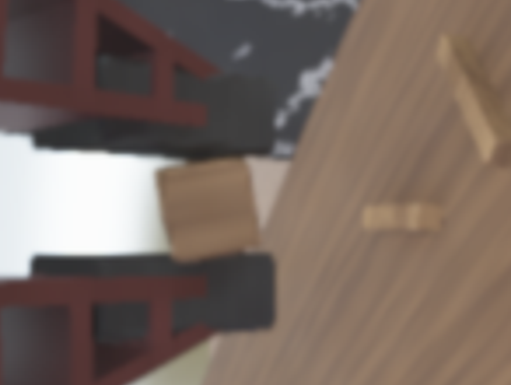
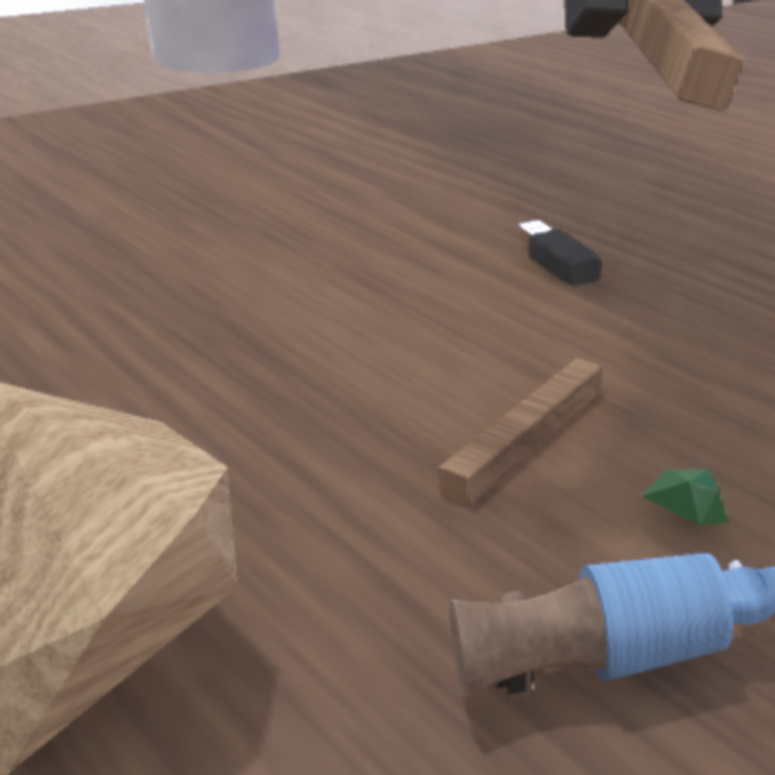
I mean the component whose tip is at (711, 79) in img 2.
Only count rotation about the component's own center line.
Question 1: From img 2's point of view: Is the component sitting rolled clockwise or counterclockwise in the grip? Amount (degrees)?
10° clockwise
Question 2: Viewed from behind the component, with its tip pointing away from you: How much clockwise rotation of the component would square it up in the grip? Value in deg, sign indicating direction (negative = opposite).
10
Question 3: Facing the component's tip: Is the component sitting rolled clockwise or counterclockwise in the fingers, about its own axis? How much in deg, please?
10° clockwise
